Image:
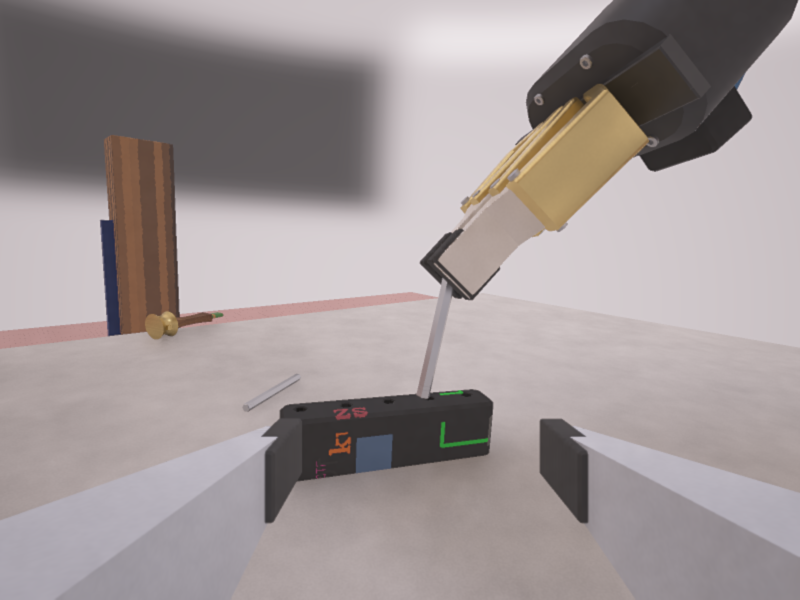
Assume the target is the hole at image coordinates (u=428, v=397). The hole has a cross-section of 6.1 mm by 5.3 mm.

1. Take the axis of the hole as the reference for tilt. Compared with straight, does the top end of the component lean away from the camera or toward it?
away
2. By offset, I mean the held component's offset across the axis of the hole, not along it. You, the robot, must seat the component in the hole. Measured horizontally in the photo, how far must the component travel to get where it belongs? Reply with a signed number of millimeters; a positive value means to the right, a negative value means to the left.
+2.7 mm
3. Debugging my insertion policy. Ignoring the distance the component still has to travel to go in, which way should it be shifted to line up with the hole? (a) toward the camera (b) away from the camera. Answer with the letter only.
b
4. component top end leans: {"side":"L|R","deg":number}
{"side":"R","deg":9.3}
